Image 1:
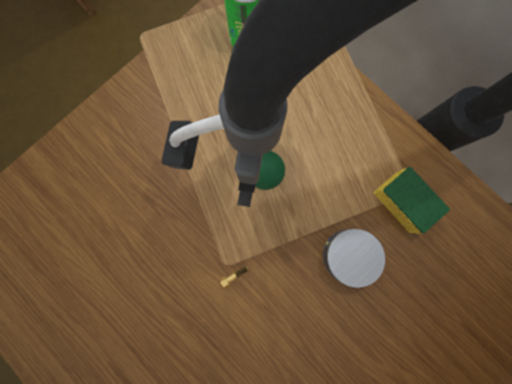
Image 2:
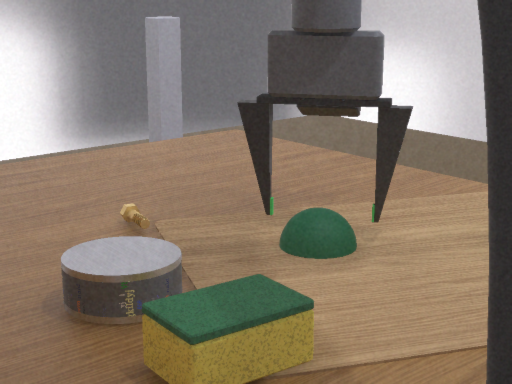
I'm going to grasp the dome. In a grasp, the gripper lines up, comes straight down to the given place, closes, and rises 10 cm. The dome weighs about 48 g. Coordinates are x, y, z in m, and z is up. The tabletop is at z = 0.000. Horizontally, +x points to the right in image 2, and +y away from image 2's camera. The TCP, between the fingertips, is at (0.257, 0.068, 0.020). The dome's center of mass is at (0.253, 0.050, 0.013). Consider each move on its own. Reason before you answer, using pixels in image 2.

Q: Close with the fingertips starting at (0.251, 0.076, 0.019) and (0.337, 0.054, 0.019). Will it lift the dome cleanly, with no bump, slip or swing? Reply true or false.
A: Open fingertips: (313, 217) and (414, 224)
Their height above the table: 0.019 m
Way in: a finger hits the dome at (312, 212).
Answer: false

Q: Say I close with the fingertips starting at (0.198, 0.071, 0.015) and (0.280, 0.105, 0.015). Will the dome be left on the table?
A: Open fingertips: (254, 222) and (342, 211)
Their height above the table: 0.015 m
Way in: clear.
Between the pads: nothing. They close 0.008 m to the side of it.
Answer: Yes
